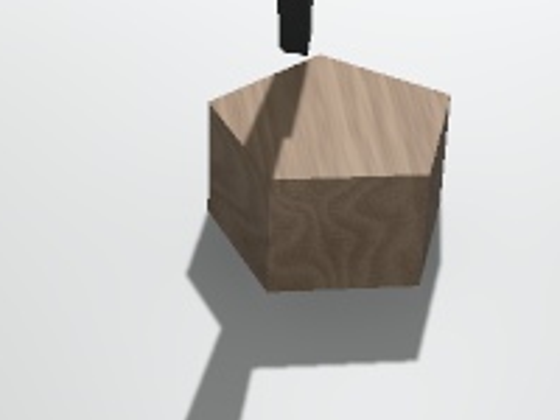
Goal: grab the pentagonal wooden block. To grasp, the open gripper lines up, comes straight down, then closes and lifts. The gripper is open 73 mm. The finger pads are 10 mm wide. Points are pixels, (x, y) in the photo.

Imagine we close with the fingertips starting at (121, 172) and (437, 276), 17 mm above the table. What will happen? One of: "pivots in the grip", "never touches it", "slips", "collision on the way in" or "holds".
slips
